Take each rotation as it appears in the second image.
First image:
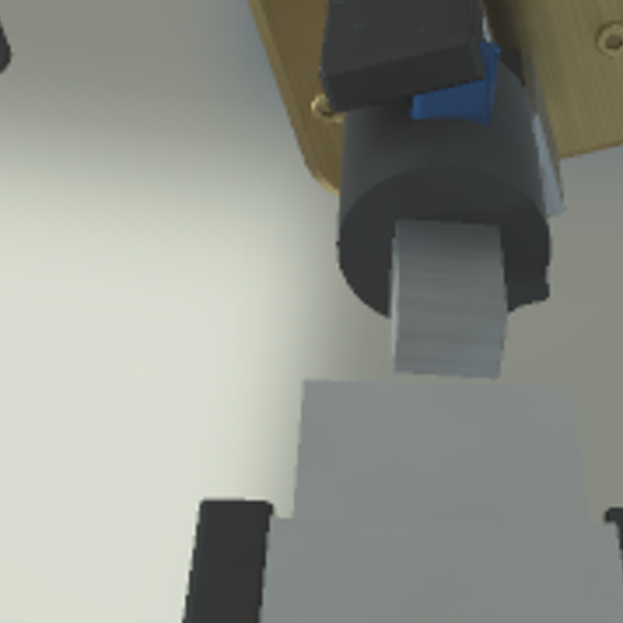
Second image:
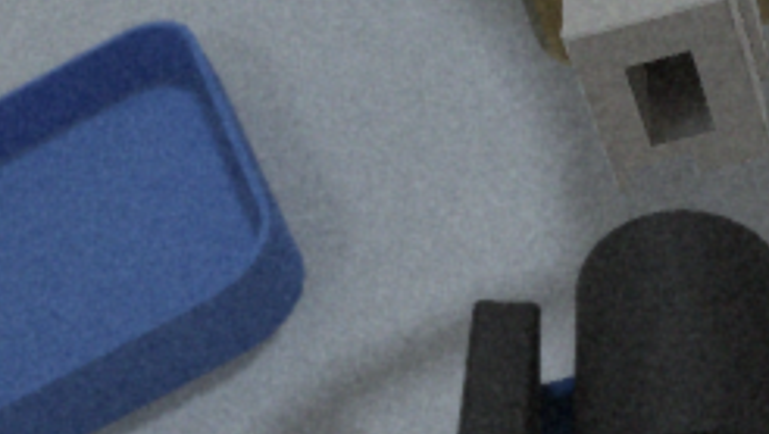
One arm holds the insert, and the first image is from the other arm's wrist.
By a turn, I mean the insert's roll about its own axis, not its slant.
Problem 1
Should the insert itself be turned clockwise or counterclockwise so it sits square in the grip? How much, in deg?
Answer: 21.0° clockwise
